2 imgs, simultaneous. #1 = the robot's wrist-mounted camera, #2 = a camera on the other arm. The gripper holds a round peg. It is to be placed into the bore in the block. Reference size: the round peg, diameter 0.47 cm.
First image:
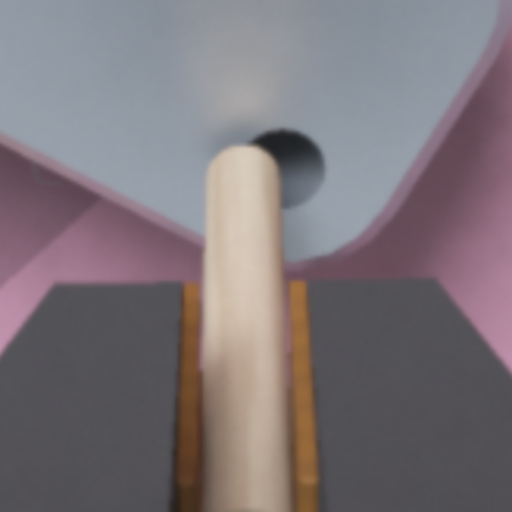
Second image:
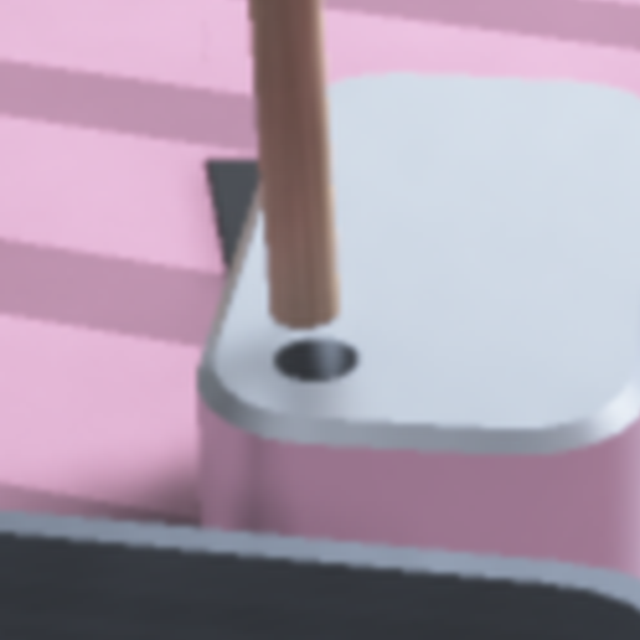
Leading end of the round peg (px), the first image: [243, 179]
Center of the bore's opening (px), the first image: [282, 169]
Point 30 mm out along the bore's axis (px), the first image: [283, 386]
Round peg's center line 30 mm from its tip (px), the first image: [246, 425]
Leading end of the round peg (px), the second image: [305, 310]
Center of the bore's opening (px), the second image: [316, 359]
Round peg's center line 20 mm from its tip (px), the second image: [288, 41]
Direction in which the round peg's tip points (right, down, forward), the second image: [0.03, 0.90, 0.44]
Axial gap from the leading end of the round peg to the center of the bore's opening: 2.3 mm
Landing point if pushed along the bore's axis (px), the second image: [306, 341]
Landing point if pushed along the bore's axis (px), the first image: [243, 165]

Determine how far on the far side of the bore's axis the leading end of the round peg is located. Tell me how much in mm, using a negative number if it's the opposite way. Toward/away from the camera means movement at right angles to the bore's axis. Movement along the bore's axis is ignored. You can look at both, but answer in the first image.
-0.2

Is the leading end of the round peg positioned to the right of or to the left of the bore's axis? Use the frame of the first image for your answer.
Left

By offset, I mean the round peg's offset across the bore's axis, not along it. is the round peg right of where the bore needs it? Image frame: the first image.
no

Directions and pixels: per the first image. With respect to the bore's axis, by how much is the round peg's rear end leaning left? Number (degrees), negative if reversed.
-1

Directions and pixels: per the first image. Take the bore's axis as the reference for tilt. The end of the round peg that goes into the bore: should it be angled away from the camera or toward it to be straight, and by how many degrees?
Away from the camera, 3°

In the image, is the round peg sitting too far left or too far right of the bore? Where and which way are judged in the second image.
Left
